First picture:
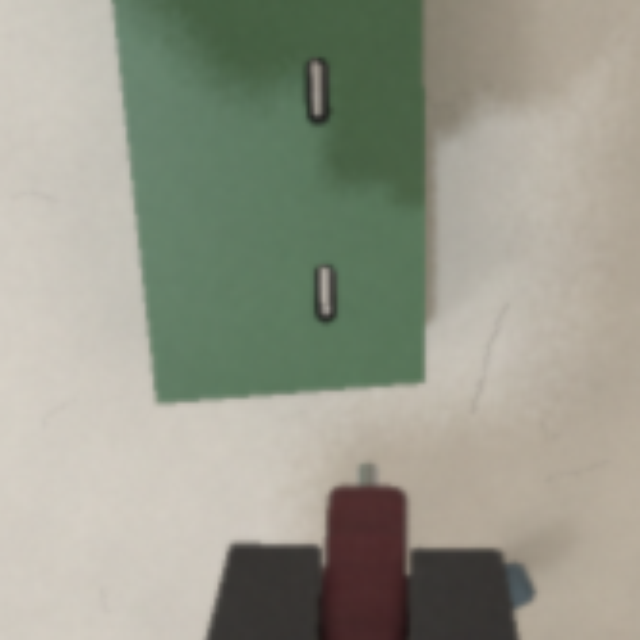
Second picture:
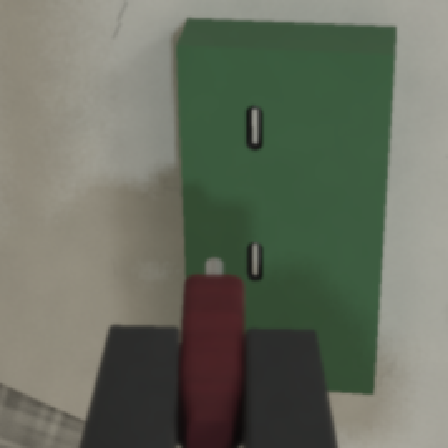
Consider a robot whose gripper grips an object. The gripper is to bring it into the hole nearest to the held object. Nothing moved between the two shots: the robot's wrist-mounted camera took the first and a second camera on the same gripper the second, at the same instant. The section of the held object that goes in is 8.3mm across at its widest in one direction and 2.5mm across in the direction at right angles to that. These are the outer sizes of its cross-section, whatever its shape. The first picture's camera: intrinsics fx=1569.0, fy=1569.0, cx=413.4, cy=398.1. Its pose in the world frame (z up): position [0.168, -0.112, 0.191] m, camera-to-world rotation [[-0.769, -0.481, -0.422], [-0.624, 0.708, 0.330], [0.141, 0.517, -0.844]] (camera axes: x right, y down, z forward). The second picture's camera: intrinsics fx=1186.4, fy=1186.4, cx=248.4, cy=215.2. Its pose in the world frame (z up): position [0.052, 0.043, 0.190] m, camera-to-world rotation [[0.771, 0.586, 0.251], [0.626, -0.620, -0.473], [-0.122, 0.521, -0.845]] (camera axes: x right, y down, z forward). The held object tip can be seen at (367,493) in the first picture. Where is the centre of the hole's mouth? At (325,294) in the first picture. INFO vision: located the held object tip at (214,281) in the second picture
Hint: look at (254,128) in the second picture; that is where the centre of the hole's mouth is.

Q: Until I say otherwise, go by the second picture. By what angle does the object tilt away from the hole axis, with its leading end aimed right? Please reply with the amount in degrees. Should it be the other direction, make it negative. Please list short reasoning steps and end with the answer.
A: Leading end at (214,281)
30 mm back along its center line: (210,423)
If it were straight, that would be at (177,422)
The difference has a component of 31.8 px right
At about 8.31 px/mm, that's 31.8 / 8.31 = 3.8 mm
Its back end leans asin(3.8 / 30) = 7° that way, so its leading end points left
Answer: -7

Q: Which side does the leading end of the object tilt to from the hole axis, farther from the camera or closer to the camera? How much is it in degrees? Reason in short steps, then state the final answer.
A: If it were straight, the object would be seen about 36° from end-on
It's seen about 35° from end-on
Its back end leans 36 - 35 = 1° closer to the camera, so its leading end points farther from the camera
Answer: farther, 1 degree

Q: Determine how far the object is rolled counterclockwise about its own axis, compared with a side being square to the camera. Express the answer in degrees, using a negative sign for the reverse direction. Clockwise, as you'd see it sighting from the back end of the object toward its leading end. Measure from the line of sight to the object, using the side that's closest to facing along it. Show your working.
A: Across its leading end, its midline runs from (205,280) to (222,281)
Square to the camera, that would run from (205,280) to (222,281)
So it's rolled about 0°
Answer: 0
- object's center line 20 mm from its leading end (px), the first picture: (364,612)
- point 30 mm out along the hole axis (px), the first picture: (349,412)
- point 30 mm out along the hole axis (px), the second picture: (231,218)
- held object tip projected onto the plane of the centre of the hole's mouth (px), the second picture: (253,129)
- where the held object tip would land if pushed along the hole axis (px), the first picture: (326,292)
